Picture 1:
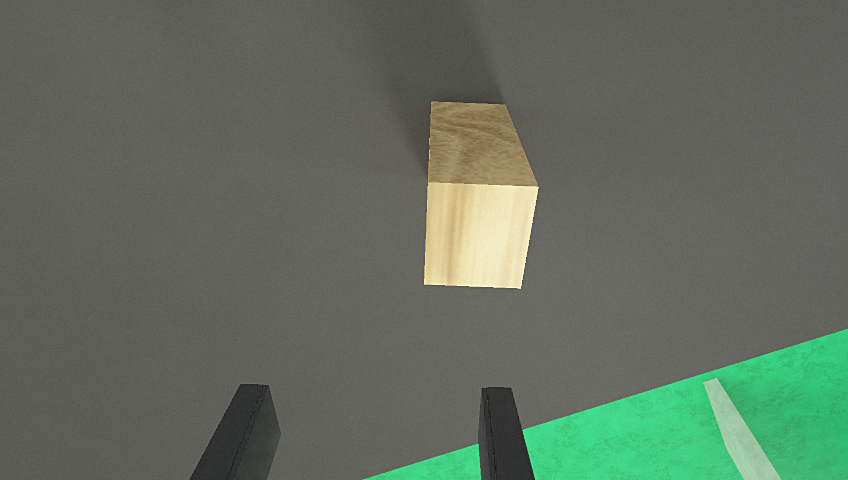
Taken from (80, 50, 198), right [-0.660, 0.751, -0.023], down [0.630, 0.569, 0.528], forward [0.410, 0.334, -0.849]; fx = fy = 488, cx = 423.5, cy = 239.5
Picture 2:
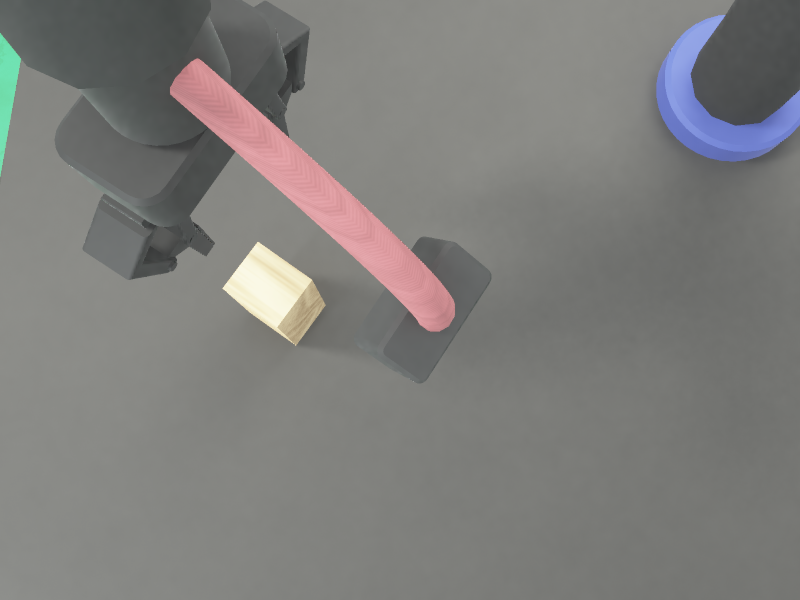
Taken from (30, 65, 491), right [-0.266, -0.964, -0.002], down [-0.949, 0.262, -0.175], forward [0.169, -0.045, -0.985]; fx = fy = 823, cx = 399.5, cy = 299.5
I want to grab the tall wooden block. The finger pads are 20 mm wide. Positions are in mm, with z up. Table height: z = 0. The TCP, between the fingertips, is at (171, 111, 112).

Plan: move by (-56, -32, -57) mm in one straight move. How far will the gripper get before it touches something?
About 53 mm

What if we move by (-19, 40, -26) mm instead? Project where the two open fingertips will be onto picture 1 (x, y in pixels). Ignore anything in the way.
(433, 371) and (603, 373)

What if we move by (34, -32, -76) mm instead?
(217, 262) and (351, 263)

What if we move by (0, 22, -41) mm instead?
(360, 343) and (515, 345)

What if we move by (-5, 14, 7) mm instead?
(325, 445) and (534, 448)

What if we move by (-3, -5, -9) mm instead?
(272, 371) and (470, 373)

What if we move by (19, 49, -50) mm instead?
(387, 386) and (523, 387)

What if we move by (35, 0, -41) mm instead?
(256, 364) and (403, 366)
